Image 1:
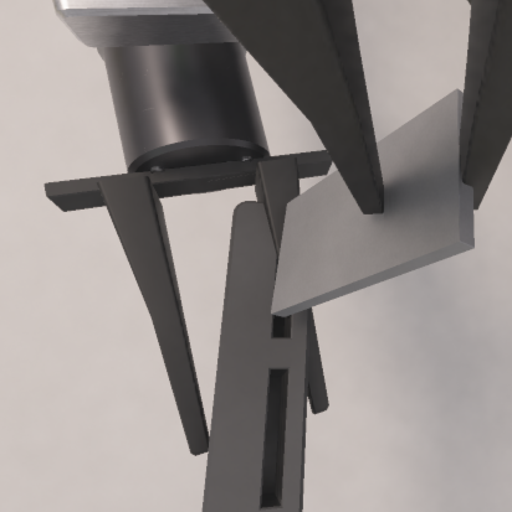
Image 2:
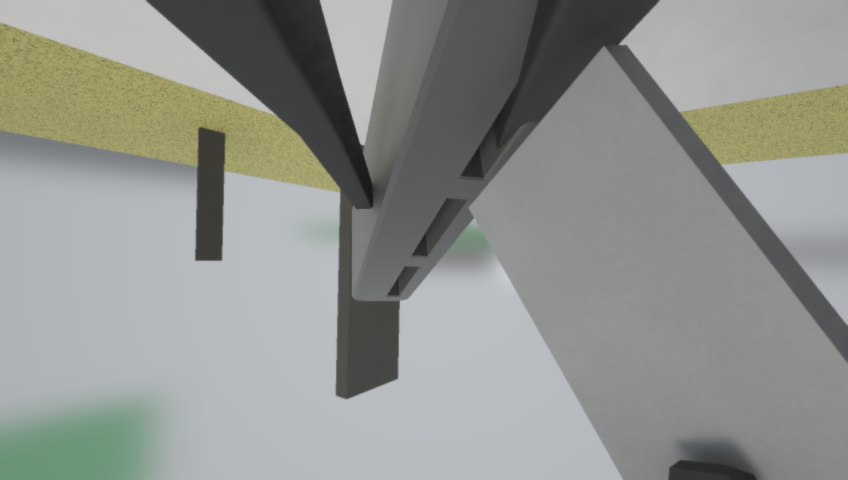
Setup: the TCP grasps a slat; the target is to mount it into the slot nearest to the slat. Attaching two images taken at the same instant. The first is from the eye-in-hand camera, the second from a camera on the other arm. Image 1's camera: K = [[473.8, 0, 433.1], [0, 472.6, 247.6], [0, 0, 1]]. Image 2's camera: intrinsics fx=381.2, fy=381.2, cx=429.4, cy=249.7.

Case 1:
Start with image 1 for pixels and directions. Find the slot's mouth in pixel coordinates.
(285, 279)
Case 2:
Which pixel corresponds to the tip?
(285, 258)
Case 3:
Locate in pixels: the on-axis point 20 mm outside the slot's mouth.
(289, 265)
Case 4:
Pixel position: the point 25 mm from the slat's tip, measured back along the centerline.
(319, 240)
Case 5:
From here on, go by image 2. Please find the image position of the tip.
(528, 144)
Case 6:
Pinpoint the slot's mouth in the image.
(511, 120)
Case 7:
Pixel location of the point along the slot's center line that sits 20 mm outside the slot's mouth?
(526, 196)
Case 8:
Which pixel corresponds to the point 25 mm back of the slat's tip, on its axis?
(596, 250)
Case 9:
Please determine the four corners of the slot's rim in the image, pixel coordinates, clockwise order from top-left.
(559, 20), (593, 29), (483, 179), (461, 177)
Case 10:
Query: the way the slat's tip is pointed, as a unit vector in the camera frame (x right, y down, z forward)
[-0.45, -0.86, 0.24]
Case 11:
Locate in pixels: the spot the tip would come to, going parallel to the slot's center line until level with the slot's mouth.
(519, 102)
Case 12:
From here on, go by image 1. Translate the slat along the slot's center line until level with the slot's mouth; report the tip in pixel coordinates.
(283, 266)
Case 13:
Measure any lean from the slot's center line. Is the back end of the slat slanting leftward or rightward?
It slants rightward.
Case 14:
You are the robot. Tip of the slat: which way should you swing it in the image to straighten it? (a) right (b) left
a
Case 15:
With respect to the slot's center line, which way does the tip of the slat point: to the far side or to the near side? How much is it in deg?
6 degrees to the near side
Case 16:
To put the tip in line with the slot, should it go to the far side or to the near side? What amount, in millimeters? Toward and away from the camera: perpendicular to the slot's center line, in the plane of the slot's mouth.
5 mm to the near side
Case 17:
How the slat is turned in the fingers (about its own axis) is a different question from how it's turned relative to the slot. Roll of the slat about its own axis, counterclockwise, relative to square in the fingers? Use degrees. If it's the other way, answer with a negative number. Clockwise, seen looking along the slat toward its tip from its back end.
-5
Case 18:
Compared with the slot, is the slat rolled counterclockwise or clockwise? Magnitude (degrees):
5 degrees clockwise
